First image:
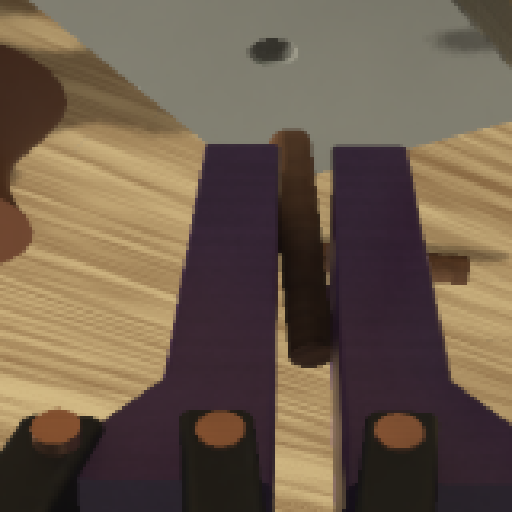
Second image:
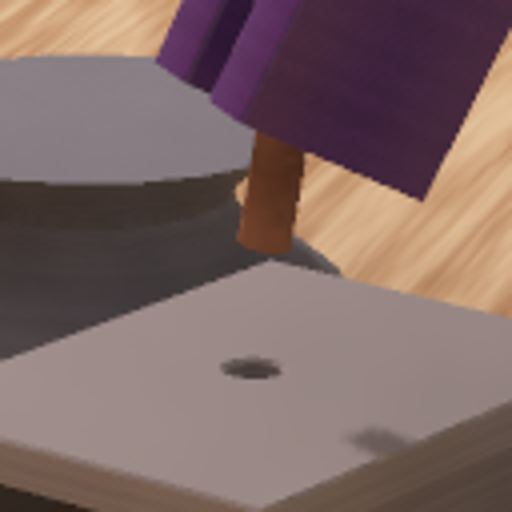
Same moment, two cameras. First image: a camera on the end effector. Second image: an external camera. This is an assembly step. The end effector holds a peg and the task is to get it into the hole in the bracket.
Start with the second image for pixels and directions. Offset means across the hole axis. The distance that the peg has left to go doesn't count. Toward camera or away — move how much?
2.3 mm away from the camera.
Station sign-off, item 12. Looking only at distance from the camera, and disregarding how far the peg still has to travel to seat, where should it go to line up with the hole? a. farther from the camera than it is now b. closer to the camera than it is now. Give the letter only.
a
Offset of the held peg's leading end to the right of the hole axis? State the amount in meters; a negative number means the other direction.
+0.0010
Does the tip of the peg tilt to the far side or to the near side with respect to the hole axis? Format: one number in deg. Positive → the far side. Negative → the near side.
+2
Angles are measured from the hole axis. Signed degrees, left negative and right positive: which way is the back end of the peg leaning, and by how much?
+9°
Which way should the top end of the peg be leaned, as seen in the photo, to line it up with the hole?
Left
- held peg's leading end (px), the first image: (290, 141)
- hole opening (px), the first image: (272, 52)
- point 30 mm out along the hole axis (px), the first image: (269, 255)
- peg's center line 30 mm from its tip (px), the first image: (310, 346)
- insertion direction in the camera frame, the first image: [0.01, -0.82, 0.57]
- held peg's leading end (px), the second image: (264, 243)
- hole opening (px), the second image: (253, 368)
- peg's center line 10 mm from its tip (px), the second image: (280, 149)
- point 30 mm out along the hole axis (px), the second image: (256, 81)
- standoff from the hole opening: 0.0138 m
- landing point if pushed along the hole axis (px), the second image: (263, 375)
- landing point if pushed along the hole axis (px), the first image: (291, 52)
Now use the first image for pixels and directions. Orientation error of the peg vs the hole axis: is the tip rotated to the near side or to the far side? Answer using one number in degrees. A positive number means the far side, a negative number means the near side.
+7
